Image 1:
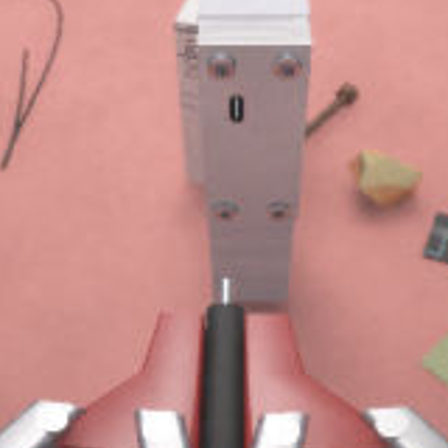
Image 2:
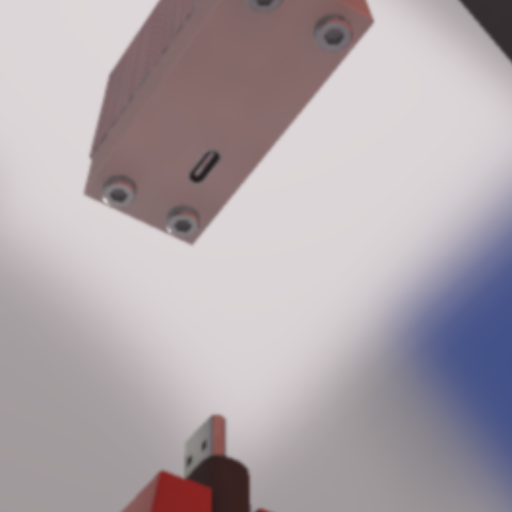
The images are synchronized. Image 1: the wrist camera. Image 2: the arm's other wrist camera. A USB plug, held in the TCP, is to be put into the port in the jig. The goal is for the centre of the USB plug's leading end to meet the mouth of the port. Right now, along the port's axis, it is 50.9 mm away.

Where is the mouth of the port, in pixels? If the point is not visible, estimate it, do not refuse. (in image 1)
(236, 109)

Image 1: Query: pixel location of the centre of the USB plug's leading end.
(226, 288)

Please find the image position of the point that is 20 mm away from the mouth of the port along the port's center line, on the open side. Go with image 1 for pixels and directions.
(235, 169)

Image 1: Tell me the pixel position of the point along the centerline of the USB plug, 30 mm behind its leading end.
(223, 438)

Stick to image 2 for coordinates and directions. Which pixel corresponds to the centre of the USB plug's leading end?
(205, 430)

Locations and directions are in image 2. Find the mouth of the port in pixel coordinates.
(204, 166)

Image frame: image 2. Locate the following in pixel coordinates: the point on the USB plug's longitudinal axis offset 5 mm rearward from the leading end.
(204, 470)

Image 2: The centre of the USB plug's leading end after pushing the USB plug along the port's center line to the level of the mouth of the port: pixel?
(210, 169)

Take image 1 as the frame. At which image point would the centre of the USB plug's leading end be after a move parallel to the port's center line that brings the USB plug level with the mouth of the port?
(230, 109)

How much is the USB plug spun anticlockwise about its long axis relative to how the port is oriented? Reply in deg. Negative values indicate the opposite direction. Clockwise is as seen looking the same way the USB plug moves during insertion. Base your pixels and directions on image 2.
0

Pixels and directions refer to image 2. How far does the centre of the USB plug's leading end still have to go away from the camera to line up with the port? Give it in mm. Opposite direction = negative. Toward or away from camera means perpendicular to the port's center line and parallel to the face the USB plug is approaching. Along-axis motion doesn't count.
-0.7

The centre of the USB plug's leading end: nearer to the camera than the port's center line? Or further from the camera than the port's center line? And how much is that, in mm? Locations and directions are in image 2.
Further, 0.7 mm
